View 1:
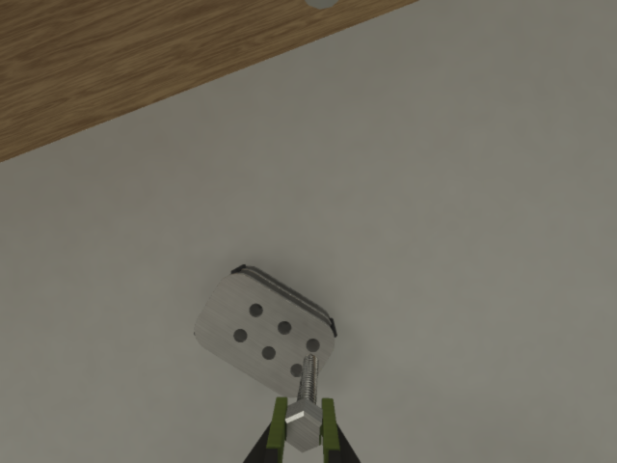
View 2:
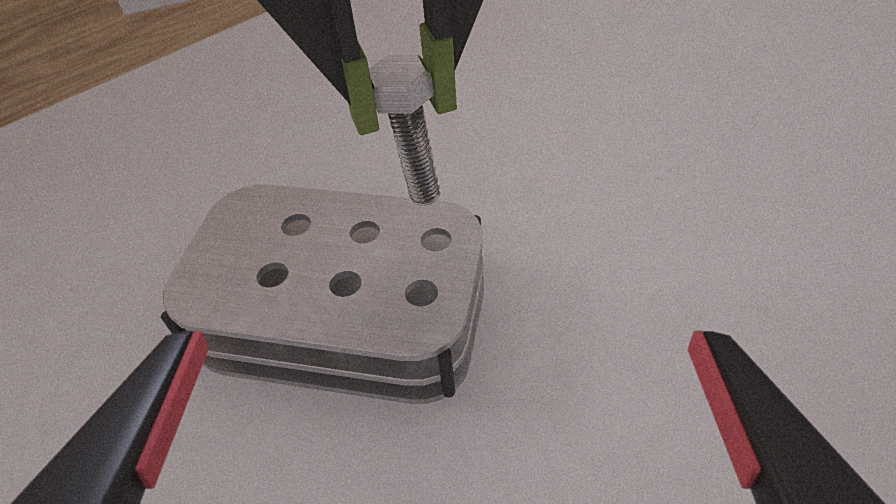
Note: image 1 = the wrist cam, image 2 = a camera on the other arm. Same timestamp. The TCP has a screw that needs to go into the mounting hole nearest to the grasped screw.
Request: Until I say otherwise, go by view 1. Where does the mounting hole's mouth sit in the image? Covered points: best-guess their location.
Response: [312, 345]

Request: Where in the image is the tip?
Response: [311, 360]

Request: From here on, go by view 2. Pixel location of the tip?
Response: [425, 194]

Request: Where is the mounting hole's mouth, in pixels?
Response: [436, 239]

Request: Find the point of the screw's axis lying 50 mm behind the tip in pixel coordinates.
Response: [399, 83]

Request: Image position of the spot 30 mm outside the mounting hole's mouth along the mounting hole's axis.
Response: [429, 184]

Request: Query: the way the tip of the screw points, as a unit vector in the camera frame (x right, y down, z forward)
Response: [0.14, 0.63, 0.77]

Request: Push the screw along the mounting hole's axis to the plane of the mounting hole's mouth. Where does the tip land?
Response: [430, 237]

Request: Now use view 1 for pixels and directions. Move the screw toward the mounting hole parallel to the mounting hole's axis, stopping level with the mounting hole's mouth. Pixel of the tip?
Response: [311, 343]

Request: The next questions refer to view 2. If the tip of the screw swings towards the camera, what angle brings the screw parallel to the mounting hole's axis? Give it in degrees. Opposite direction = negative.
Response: 1

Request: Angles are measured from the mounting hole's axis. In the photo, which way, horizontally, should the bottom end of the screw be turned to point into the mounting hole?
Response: Left

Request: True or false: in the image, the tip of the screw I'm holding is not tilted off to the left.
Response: True

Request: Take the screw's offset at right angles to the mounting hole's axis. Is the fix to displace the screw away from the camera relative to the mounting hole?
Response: No

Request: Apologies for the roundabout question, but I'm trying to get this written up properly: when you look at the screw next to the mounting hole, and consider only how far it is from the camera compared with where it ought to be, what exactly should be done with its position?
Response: Move it closer to the camera

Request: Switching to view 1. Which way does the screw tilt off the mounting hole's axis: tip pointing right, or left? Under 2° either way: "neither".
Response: Right
